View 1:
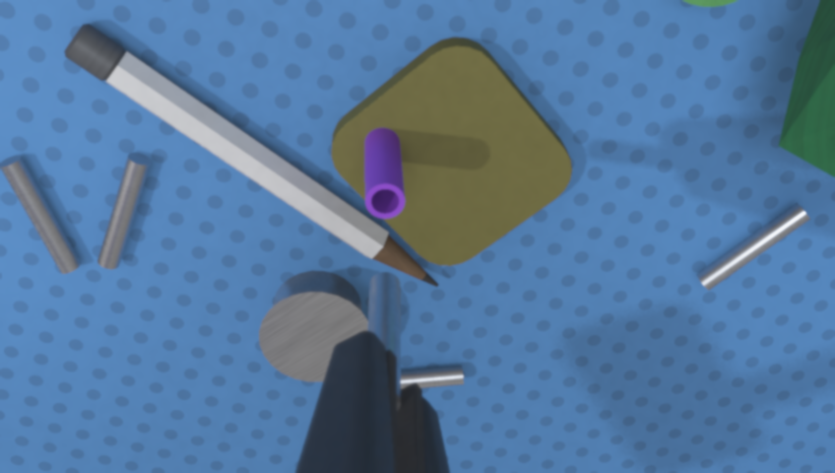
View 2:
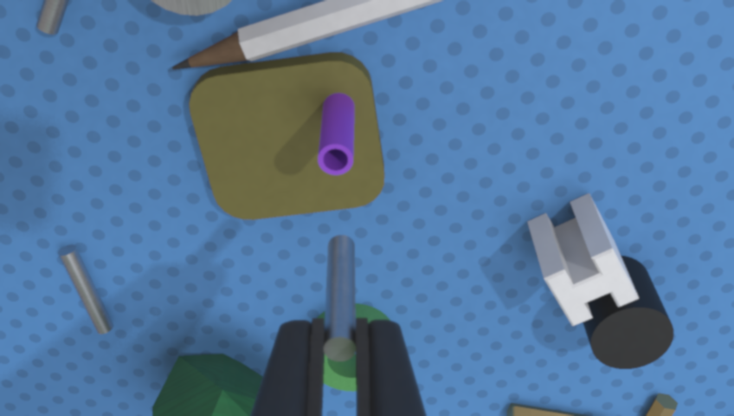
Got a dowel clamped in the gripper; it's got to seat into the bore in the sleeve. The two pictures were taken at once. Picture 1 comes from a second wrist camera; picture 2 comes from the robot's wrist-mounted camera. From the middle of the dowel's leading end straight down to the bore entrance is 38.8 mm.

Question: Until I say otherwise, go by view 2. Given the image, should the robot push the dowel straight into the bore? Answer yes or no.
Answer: No. Shift the dowel 3 mm left. Then guide it straight in.
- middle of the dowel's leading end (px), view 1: [385, 284]
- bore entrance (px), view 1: [385, 201]
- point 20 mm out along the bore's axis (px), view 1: [387, 245]
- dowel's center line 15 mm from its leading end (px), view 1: [384, 329]
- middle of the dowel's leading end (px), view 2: [341, 246]
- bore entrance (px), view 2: [335, 159]
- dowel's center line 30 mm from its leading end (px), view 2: [340, 331]
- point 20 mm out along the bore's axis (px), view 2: [333, 200]
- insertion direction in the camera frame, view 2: [0.00, -0.55, 0.84]
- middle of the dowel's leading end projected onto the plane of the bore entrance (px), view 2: [345, 161]
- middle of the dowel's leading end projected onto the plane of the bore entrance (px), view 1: [381, 192]
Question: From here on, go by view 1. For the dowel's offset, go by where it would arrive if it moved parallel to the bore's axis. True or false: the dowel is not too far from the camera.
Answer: True
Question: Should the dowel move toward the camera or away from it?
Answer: away
